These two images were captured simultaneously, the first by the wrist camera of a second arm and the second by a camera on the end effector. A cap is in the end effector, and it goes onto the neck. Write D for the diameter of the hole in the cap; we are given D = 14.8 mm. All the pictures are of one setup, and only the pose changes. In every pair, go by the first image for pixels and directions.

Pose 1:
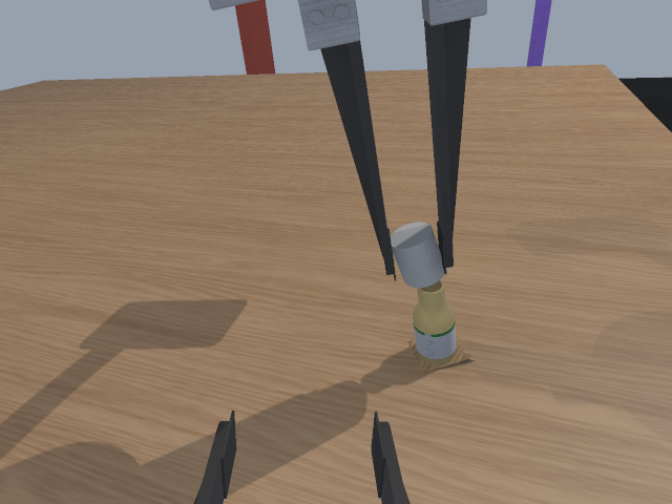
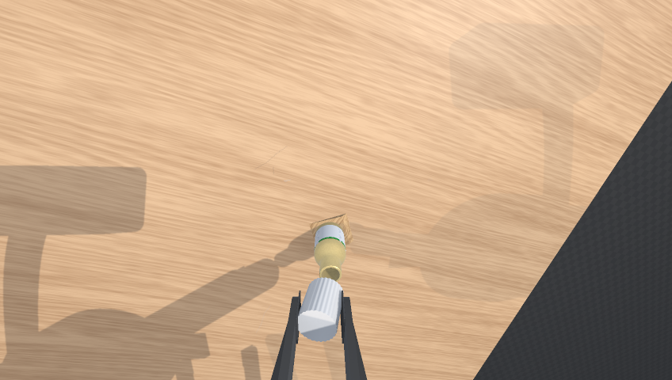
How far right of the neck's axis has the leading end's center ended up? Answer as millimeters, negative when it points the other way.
-2
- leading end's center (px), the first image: (424, 273)
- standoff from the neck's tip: 10 mm

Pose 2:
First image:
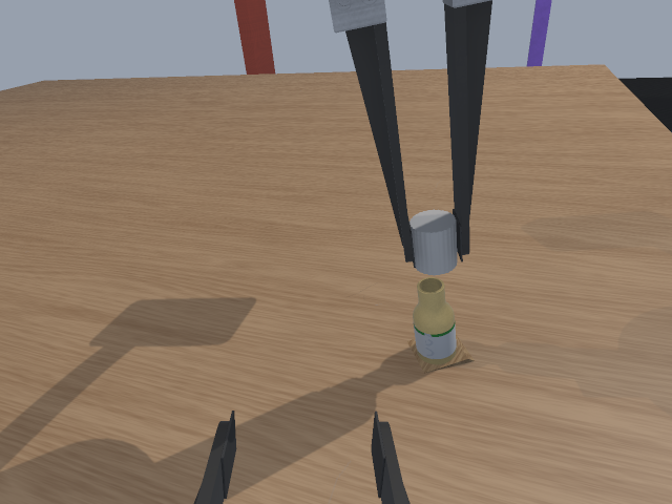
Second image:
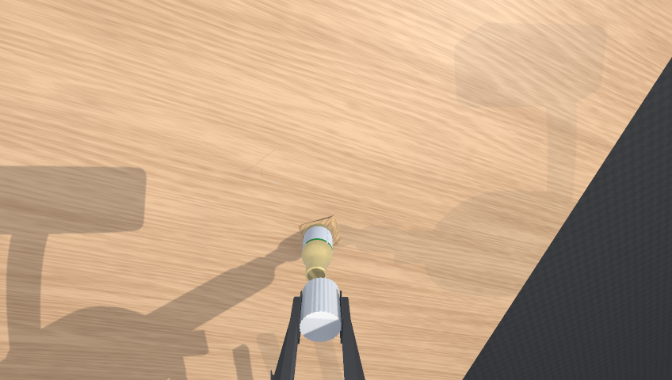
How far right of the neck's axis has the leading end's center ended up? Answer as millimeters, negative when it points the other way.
3
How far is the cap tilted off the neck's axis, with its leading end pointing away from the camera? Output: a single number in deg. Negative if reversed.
0
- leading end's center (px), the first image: (435, 262)
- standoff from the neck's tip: 13 mm

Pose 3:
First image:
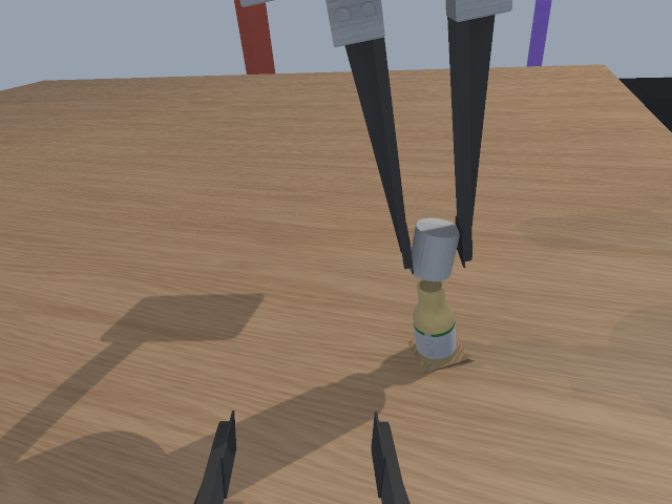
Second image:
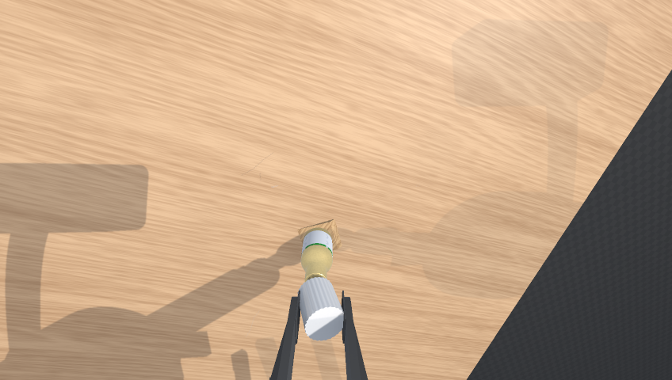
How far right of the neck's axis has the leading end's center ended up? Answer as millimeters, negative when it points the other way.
0
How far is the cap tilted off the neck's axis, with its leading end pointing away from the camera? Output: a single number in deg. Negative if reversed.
-5
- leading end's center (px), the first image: (429, 269)
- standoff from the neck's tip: 8 mm

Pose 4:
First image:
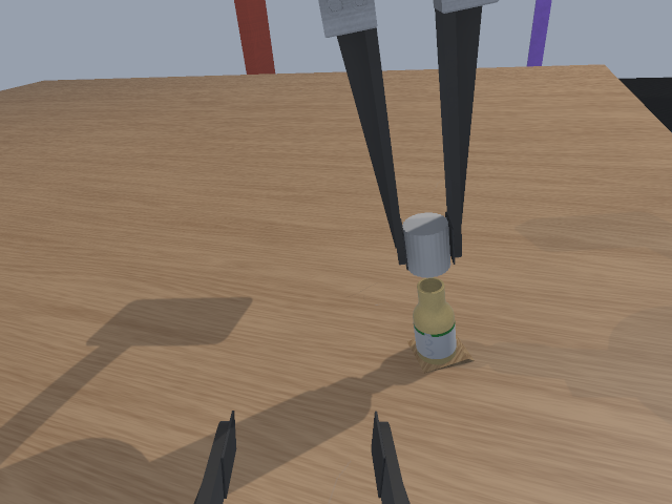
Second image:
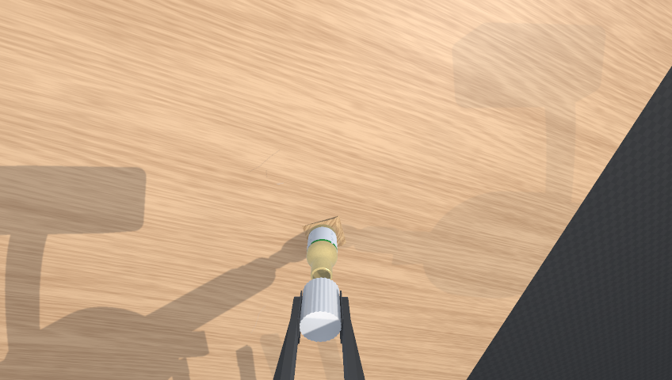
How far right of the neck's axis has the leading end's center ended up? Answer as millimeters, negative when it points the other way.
0
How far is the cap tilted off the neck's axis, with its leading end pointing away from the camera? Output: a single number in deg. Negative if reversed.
0
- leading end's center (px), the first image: (428, 264)
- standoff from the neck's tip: 12 mm

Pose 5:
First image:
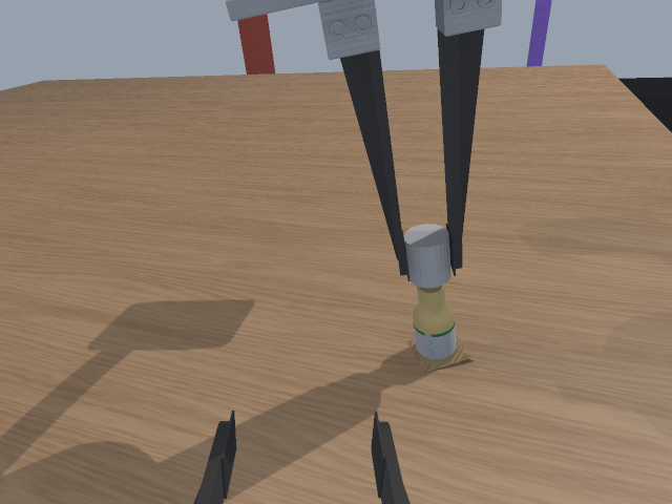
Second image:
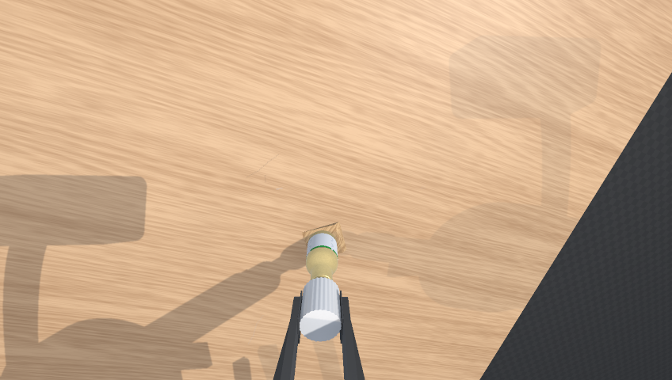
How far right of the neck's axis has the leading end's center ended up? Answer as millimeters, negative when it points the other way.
0
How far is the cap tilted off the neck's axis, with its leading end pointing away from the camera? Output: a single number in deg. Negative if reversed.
0
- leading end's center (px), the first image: (429, 275)
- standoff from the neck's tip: 6 mm

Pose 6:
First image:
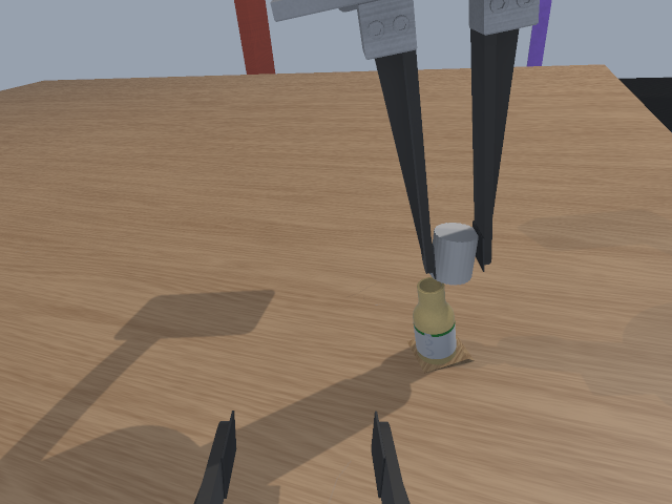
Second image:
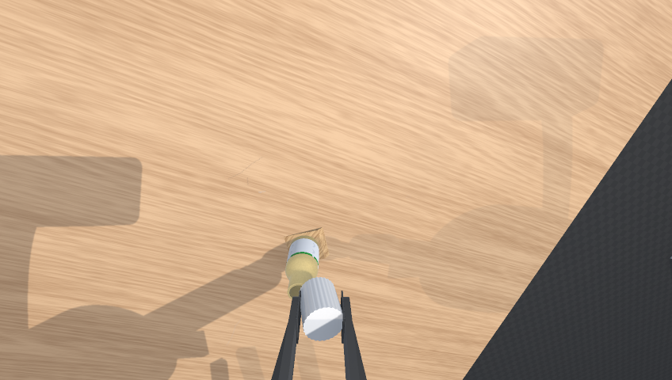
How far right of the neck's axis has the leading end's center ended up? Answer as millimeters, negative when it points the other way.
9
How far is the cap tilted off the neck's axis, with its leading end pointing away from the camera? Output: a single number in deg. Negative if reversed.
-5
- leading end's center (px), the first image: (450, 273)
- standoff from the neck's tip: 3 mm
